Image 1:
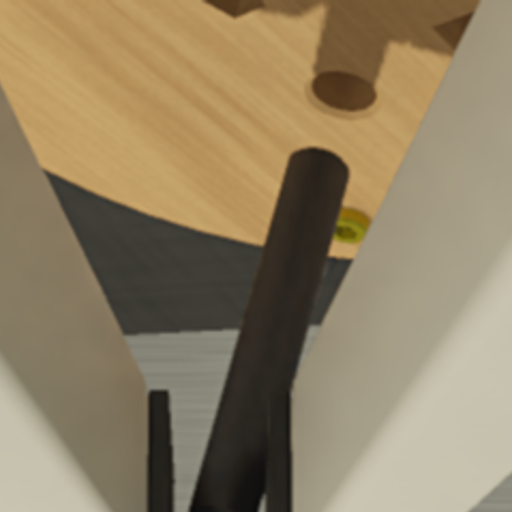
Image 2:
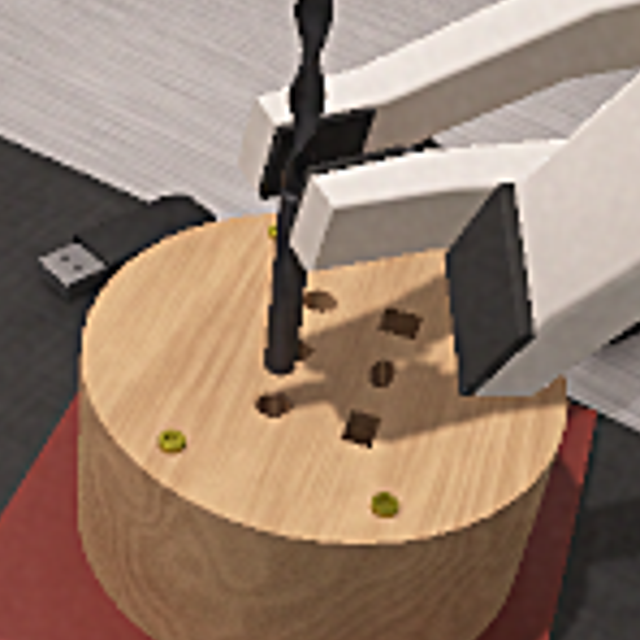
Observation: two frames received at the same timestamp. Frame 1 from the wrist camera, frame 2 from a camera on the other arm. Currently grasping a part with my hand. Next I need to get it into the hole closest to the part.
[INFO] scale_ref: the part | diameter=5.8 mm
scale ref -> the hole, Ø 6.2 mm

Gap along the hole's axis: 8 mm
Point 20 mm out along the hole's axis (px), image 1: (299, 285)
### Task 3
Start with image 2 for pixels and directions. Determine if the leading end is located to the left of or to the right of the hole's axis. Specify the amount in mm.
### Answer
0 mm
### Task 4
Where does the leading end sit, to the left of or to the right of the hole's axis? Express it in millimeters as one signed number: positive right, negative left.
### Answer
0
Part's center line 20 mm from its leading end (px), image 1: (266, 356)
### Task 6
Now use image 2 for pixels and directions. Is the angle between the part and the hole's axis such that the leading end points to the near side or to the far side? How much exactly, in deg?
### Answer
1.8° to the near side
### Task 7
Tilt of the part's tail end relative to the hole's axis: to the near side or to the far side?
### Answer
Far side
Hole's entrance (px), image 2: (273, 403)
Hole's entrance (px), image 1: (342, 96)
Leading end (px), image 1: (320, 162)
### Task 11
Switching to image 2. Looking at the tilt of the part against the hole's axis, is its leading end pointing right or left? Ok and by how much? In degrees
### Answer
1.4° right
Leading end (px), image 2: (279, 367)
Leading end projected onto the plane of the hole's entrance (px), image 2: (275, 400)
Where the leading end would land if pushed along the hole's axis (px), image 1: (337, 90)
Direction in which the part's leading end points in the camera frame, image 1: [0.25, -0.92, 0.31]
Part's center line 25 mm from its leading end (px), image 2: (292, 247)
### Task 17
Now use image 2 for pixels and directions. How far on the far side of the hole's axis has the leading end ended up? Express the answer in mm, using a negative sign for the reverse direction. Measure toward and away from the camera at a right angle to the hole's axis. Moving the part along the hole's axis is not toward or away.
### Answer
1
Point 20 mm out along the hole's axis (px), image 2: (285, 314)
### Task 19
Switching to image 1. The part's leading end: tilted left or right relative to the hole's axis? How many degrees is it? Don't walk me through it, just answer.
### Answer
2.2° right
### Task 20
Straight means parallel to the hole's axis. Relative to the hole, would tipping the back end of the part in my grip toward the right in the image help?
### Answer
Yes
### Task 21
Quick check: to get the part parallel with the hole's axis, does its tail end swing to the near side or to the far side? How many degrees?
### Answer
0.3° to the near side
